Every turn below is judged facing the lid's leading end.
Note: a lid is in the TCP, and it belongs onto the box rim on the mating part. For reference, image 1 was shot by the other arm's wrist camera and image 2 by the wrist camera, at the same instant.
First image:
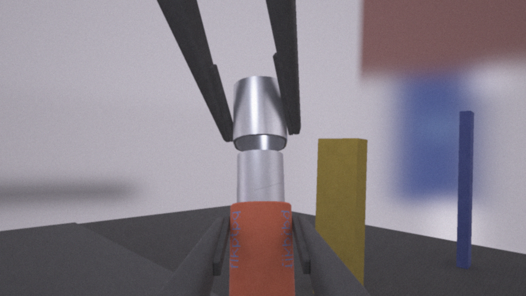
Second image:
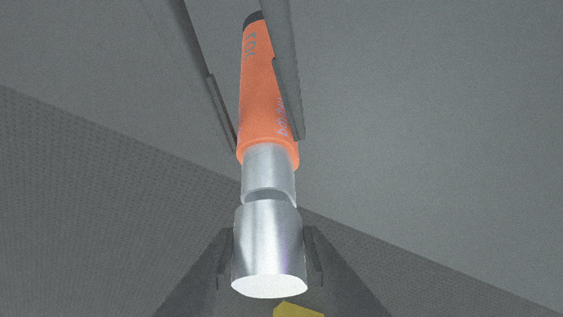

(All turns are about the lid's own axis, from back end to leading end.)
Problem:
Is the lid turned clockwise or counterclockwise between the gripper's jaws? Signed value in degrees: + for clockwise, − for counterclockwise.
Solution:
18

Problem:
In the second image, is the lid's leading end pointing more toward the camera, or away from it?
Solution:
away
